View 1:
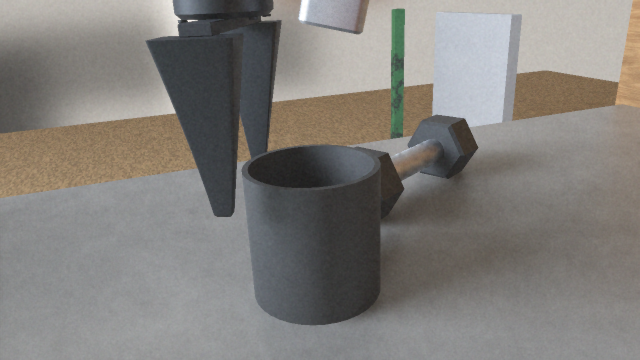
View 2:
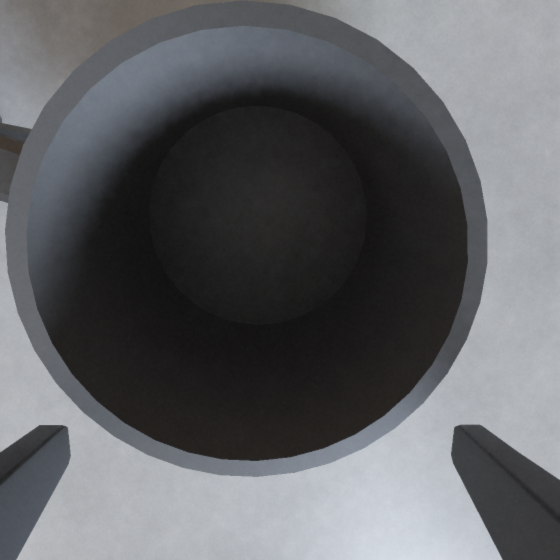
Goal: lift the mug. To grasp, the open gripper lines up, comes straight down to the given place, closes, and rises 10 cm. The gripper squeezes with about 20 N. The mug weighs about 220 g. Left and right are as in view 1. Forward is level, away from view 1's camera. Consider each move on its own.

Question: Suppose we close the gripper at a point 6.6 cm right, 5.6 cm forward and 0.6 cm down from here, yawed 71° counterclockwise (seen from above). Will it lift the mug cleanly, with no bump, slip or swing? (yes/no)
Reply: yes

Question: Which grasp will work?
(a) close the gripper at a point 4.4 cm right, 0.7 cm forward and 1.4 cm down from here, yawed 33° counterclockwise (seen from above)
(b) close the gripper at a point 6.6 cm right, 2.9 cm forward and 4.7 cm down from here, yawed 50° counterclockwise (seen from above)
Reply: (b)

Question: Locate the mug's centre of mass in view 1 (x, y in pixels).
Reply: [318, 233]

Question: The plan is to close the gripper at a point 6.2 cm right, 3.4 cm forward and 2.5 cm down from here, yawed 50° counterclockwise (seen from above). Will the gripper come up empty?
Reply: No

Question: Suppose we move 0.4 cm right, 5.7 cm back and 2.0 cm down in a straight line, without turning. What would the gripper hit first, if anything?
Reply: The mug

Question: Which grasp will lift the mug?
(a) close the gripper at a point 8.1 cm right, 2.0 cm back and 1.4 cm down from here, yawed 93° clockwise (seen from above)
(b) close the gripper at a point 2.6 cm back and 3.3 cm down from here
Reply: (a)

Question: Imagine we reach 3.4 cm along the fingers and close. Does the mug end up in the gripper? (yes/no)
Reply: no

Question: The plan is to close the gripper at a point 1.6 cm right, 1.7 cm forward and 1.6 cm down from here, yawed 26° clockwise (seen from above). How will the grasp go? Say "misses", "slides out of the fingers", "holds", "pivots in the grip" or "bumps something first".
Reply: slides out of the fingers

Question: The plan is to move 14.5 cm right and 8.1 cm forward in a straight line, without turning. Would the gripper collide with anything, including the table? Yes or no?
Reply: Yes
